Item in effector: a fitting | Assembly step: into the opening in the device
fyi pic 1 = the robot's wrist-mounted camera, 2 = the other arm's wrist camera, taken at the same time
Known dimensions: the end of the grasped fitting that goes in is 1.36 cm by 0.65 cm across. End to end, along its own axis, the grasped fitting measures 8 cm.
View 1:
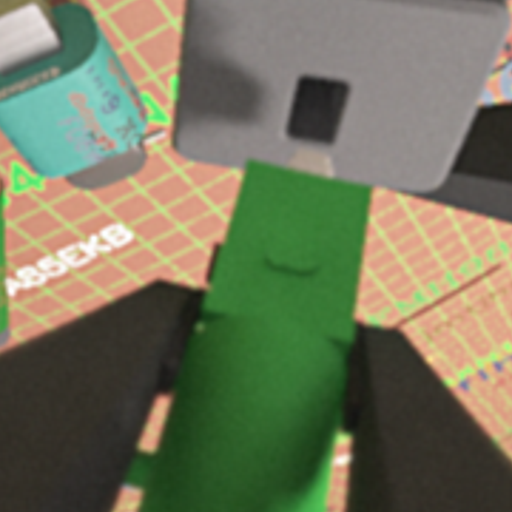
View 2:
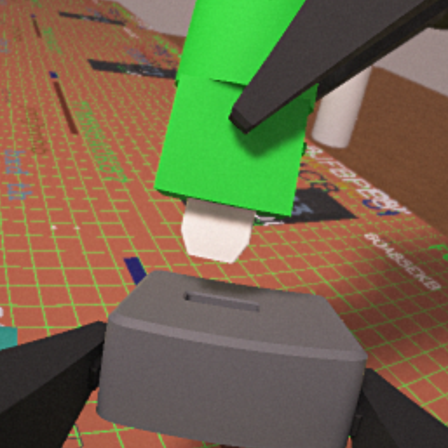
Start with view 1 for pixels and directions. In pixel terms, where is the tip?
(308, 171)
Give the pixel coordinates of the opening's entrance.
(315, 112)
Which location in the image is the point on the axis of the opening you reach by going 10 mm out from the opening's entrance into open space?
(312, 164)
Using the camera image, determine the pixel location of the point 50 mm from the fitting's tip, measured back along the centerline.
(236, 492)
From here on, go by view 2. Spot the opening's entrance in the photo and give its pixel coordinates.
(222, 301)
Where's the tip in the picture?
(210, 258)
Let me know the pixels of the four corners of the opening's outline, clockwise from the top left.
(187, 290), (258, 302), (260, 312), (183, 299)
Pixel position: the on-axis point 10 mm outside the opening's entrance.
(230, 254)
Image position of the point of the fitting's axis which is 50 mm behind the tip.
(258, 29)
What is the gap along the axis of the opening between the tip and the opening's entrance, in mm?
8.4 mm
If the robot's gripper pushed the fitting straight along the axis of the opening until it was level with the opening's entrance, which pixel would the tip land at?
(203, 298)
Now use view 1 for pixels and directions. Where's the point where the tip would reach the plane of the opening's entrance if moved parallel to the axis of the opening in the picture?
(310, 128)
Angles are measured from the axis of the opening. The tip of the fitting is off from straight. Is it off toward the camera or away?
away
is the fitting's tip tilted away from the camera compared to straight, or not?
yes
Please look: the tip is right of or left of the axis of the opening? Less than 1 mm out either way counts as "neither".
neither
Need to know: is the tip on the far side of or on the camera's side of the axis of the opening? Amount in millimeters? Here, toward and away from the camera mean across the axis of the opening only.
Far side, 3.7 mm
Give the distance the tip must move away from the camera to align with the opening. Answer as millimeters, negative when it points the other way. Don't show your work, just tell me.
-3.7
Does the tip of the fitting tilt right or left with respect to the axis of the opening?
Right
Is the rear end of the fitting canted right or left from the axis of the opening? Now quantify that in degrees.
Left, 7°
